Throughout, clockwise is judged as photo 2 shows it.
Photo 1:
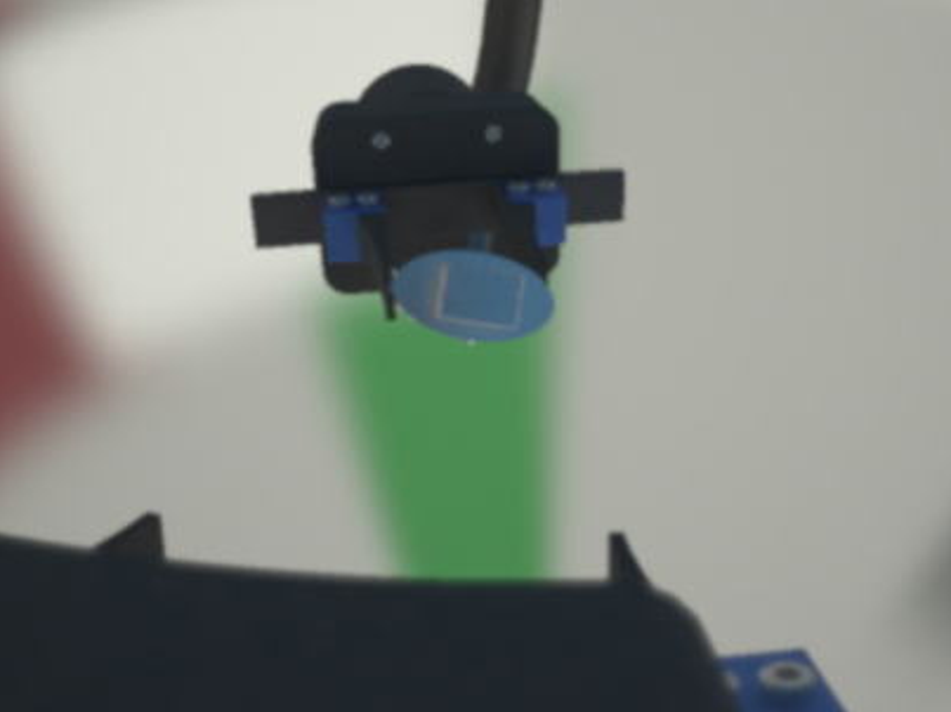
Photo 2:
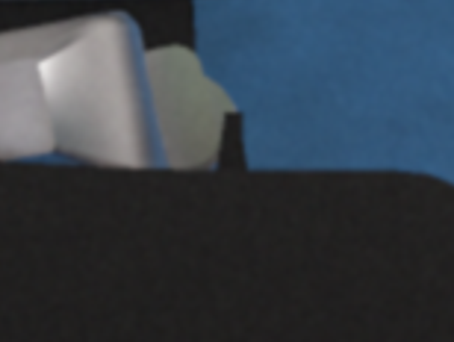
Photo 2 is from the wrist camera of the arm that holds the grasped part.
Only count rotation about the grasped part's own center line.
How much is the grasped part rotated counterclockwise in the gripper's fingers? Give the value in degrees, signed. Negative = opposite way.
14
